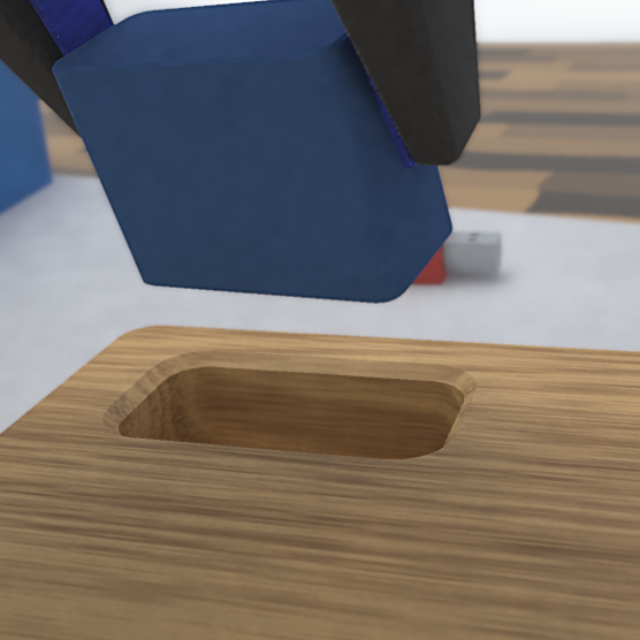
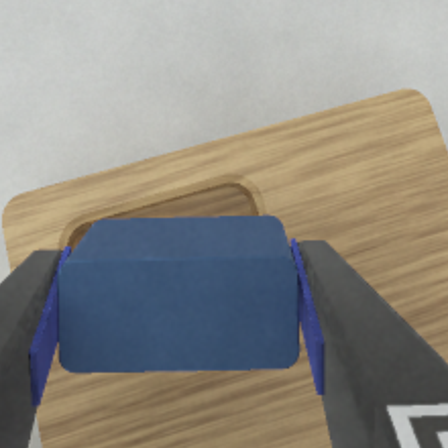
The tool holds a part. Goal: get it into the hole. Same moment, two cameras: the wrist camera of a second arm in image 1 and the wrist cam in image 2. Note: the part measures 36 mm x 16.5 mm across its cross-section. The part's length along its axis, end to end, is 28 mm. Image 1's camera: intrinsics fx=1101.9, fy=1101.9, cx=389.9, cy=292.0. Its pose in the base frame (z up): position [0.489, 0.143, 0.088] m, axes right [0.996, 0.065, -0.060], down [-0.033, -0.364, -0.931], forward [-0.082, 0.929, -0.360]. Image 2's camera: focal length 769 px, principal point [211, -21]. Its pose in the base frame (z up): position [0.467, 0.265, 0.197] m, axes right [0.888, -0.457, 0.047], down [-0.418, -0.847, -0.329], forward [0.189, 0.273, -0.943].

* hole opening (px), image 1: [291, 399]
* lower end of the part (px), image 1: [293, 255]
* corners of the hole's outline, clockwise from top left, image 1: [100, 427], [178, 353], [471, 372], [432, 455]
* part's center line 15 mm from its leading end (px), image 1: [254, 139]
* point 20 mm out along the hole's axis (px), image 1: [275, 246]
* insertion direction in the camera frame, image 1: [0.06, 0.93, 0.36]
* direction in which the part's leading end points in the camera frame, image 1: [0.24, 0.82, 0.51]
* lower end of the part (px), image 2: [187, 262]
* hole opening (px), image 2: [169, 253]
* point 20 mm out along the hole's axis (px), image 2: [168, 254]
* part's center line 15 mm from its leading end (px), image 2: [182, 288]
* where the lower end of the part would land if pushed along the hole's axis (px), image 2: [185, 260]
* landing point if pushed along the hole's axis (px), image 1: [308, 408]

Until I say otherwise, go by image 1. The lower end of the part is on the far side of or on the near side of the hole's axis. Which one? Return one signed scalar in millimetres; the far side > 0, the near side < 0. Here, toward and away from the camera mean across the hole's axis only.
-3.2

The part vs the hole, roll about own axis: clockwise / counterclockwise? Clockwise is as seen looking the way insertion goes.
clockwise

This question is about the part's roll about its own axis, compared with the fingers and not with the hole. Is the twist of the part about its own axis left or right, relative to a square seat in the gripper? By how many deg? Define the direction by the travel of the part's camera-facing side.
0 degrees

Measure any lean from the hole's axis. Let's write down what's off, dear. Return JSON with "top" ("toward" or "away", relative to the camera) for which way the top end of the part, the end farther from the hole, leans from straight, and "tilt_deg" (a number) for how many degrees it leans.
{"top": "toward", "tilt_deg": 9}

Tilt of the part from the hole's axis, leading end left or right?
right

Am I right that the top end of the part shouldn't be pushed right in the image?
No

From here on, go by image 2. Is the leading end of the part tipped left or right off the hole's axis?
right
